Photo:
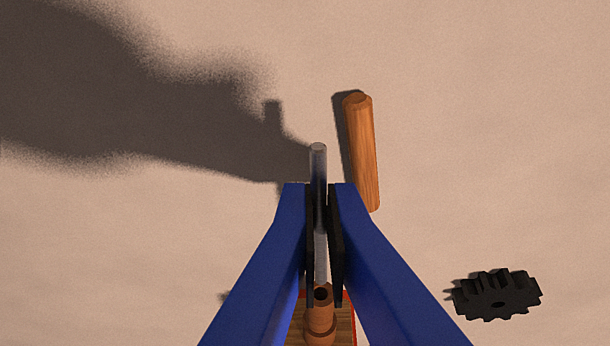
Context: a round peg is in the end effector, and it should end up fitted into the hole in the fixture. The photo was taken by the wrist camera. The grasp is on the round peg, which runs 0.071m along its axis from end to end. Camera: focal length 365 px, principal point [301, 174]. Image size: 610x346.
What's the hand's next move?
It's lined up and straight, so slide it straight in.
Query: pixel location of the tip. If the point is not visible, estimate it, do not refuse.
[321, 280]
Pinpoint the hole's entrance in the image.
[320, 293]
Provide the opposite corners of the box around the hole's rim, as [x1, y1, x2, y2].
[313, 286, 327, 299]
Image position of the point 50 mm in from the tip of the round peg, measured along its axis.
[318, 198]
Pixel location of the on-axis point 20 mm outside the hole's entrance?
[321, 268]
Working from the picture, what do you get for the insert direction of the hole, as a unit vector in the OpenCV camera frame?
[0.02, 0.71, 0.70]
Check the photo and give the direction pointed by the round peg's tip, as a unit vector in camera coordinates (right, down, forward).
[0.05, 0.71, 0.70]
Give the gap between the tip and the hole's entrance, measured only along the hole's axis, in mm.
11 mm
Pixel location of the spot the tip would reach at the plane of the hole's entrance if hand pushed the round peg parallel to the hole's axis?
[320, 293]
